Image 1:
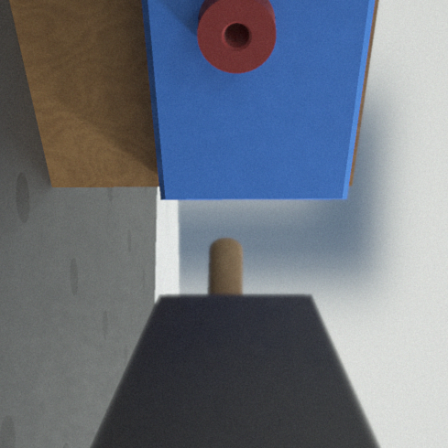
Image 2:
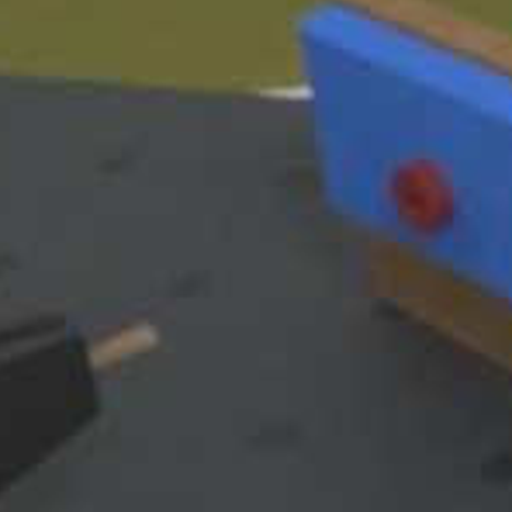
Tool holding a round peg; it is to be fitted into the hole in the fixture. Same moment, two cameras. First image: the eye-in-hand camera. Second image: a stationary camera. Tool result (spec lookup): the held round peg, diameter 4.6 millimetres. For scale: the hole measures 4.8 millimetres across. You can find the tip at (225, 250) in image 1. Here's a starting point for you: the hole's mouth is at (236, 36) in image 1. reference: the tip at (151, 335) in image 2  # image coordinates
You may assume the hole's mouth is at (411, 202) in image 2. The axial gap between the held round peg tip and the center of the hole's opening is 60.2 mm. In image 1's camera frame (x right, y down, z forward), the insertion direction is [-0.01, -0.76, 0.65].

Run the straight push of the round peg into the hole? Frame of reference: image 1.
Not yet. Swing the round peg's tail end 2 degrees away from the viewer, pivoting on its tip. Shift the round peg 2.0 mm to the right. Then push it straight in.
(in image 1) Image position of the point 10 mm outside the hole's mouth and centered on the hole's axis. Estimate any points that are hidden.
(237, 63)
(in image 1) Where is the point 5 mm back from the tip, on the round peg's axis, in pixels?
(225, 274)
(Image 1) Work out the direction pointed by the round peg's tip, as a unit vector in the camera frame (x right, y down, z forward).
[0.00, -0.73, 0.68]
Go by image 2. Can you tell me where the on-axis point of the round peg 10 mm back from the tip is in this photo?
(102, 357)
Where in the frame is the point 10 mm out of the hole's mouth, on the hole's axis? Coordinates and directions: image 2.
(370, 221)
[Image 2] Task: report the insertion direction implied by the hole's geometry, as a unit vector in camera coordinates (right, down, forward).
[0.71, -0.33, 0.63]
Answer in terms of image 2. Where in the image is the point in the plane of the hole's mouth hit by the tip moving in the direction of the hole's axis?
(414, 211)
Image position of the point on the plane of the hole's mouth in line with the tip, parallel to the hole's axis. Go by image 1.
(226, 39)
